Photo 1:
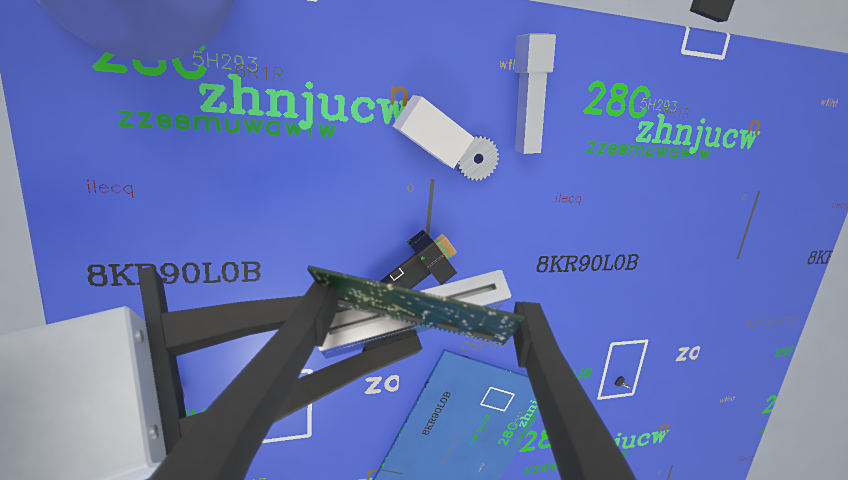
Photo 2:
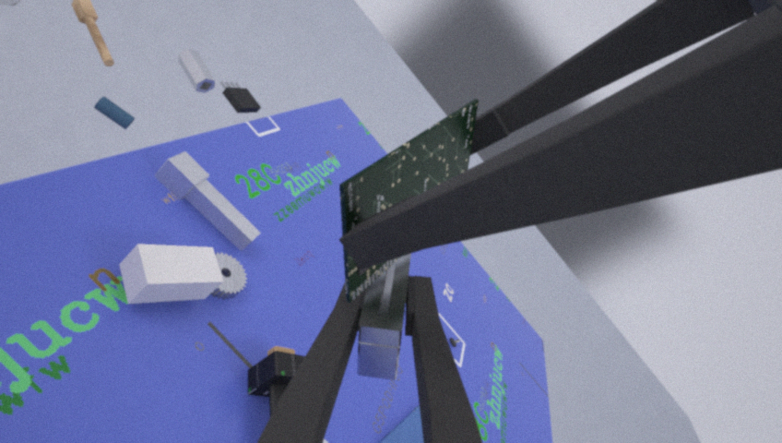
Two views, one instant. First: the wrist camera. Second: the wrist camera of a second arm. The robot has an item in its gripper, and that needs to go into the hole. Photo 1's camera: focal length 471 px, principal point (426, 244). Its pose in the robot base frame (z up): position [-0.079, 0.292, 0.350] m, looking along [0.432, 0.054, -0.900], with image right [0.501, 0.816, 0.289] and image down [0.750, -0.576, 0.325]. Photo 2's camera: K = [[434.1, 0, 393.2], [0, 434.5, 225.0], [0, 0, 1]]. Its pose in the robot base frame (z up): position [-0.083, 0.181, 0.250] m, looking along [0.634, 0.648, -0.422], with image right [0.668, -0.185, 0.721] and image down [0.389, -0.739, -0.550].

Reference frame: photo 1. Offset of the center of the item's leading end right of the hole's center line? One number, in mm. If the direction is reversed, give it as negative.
0.3
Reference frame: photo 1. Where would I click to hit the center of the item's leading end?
(416, 322)
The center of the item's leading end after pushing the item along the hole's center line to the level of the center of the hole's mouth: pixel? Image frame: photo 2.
(412, 251)
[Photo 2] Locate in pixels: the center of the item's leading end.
(413, 243)
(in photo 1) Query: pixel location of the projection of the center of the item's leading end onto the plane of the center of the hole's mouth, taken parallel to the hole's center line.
(415, 324)
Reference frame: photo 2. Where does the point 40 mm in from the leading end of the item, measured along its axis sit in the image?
(419, 149)
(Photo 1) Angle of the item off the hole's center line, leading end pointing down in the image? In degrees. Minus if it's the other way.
0.4
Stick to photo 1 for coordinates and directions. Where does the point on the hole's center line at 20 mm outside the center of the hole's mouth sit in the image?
(419, 295)
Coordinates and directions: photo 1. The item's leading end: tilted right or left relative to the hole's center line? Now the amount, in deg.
Right, 5.7°
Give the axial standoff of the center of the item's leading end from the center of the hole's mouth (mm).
3.7 mm
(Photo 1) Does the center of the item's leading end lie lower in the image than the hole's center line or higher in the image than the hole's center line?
Lower
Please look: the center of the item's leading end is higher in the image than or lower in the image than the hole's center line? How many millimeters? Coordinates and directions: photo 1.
Lower, 7.2 mm
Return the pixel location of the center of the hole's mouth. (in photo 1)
(415, 308)
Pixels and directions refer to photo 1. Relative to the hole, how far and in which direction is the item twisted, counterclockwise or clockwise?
It's twisted 30.5° clockwise.
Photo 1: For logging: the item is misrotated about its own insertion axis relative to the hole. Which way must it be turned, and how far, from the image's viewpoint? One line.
counterclockwise 30.5 degrees
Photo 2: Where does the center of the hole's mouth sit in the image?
(394, 246)
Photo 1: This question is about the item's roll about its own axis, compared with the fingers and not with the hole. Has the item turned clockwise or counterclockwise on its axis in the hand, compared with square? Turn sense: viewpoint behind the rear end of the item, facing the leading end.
Clockwise
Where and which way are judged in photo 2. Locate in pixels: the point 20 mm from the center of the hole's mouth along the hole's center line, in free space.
(398, 201)
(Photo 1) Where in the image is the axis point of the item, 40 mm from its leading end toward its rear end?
(414, 296)
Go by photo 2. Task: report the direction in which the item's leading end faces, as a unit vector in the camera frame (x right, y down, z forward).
[-0.03, 0.78, 0.62]
